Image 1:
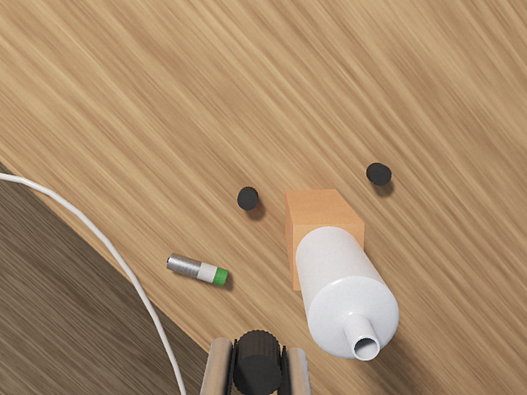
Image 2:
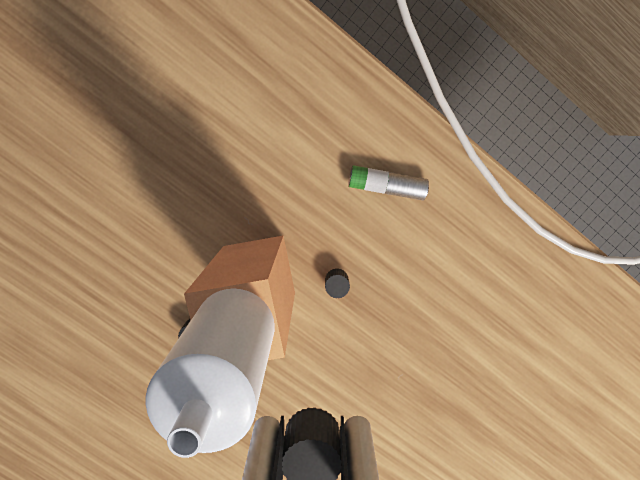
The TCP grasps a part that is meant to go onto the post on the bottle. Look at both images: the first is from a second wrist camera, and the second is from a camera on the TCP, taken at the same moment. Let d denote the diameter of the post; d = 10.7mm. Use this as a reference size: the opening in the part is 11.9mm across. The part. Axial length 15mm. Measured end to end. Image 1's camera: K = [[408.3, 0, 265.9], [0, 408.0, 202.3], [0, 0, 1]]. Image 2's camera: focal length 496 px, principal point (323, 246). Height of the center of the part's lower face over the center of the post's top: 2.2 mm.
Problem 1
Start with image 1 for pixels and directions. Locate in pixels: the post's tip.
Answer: (365, 348)
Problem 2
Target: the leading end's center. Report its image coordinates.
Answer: (257, 349)
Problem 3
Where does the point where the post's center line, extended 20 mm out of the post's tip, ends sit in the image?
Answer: (380, 383)
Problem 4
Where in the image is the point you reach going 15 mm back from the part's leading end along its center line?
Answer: (257, 375)
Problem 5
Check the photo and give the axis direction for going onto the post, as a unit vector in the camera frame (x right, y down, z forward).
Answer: [0.00, -0.23, 0.97]
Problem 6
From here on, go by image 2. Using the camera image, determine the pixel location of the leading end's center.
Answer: (312, 431)
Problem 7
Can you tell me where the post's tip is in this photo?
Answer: (184, 443)
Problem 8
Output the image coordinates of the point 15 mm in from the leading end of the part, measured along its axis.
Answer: (311, 464)
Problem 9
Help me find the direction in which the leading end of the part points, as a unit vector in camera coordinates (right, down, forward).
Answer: [0.00, -0.24, 0.97]
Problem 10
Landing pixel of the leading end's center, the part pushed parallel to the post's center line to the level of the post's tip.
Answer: (312, 427)
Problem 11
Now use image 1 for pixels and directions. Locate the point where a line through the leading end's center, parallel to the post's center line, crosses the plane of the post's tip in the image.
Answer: (258, 346)
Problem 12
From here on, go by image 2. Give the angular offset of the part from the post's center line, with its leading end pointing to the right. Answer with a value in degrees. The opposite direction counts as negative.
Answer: -0.1
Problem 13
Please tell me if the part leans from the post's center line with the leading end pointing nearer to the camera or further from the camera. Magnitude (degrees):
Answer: nearer, 0.5°
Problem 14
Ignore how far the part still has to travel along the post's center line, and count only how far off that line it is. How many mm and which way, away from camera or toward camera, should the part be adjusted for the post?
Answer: 14.8 mm away from the camera.
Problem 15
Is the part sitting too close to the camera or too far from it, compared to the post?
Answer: Too close
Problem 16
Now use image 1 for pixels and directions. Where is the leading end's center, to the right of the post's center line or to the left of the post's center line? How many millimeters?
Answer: left, 39.3 mm
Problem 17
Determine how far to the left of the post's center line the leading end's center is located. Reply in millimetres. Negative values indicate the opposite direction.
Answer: +39.3
